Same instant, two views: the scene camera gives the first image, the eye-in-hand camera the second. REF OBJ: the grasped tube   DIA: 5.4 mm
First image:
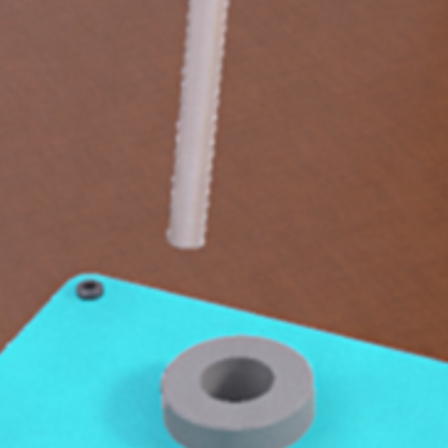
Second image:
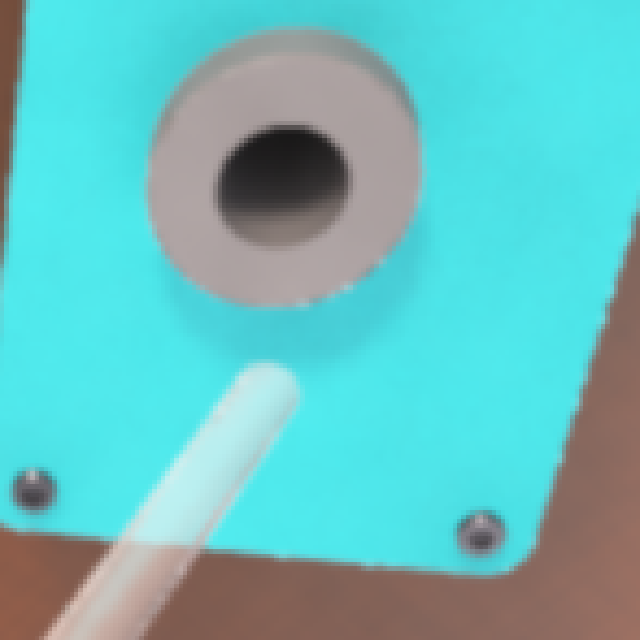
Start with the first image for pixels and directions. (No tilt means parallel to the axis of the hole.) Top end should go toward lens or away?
toward

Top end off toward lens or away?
away

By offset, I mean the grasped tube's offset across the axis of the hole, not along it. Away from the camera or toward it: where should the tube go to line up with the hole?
Toward it

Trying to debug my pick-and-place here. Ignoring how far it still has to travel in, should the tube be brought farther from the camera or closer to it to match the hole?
Closer

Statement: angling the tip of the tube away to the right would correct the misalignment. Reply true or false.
true

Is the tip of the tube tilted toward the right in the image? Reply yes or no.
no

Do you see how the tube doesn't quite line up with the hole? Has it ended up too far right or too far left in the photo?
It's ended up too far left.
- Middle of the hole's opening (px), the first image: (237, 379)
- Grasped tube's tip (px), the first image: (185, 242)
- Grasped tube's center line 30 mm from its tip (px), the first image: (204, 46)
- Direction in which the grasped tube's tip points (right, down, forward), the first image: [-0.10, 0.91, 0.40]
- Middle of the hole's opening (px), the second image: (282, 187)
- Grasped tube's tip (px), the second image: (267, 393)
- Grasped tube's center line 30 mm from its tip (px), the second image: (143, 567)
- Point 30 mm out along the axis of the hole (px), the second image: (283, 348)
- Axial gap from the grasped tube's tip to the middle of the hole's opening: 24.0 mm
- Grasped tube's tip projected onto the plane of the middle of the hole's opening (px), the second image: (268, 264)
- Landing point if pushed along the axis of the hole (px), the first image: (195, 368)

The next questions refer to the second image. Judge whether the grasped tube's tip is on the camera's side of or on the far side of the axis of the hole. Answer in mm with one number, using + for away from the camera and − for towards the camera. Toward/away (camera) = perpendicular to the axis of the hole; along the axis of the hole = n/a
+7.3

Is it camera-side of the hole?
No.
